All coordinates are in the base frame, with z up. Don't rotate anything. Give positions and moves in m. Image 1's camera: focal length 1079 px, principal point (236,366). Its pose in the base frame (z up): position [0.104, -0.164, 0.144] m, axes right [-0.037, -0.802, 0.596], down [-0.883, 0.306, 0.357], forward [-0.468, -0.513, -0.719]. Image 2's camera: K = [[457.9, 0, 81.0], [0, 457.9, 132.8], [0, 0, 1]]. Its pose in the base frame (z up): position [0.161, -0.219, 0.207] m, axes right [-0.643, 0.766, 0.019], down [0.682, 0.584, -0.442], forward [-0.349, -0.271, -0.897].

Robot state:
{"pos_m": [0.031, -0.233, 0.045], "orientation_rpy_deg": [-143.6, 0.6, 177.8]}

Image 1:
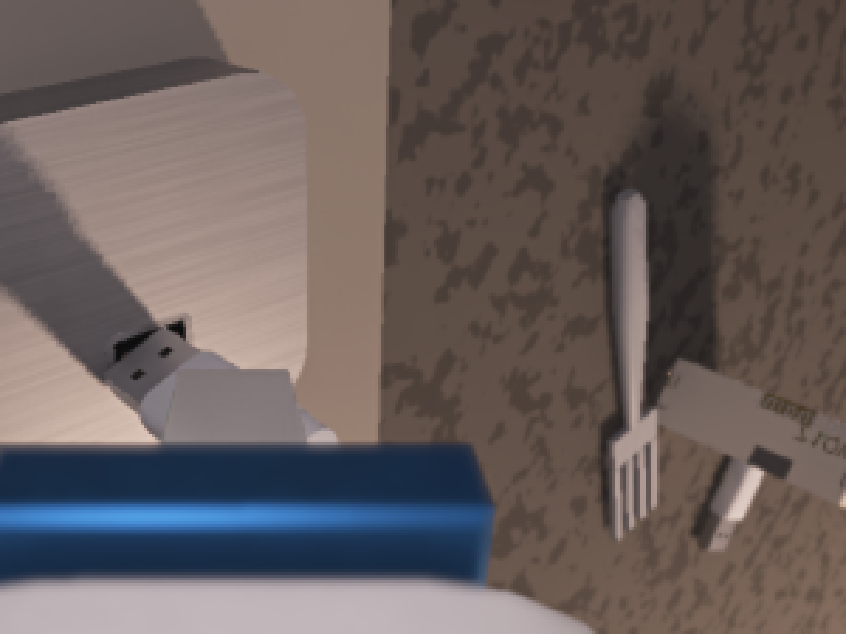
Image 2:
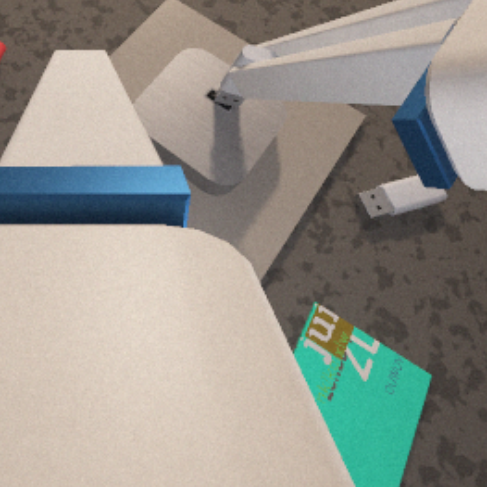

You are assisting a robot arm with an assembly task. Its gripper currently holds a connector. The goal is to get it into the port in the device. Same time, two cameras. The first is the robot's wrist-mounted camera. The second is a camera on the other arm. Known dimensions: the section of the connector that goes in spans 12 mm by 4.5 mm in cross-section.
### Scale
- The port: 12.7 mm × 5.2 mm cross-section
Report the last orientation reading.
[-143.6, 0.6, 177.8]
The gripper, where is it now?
[0.031, -0.233, 0.045]
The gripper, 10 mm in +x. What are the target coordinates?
[0.041, -0.233, 0.045]
